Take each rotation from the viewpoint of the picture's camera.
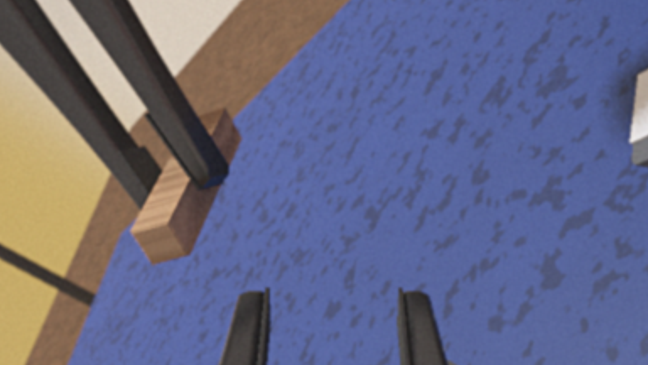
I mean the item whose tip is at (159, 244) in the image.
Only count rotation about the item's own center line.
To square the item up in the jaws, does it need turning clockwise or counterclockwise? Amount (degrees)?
Counterclockwise, 31°

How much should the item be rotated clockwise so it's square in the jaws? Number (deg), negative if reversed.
-31
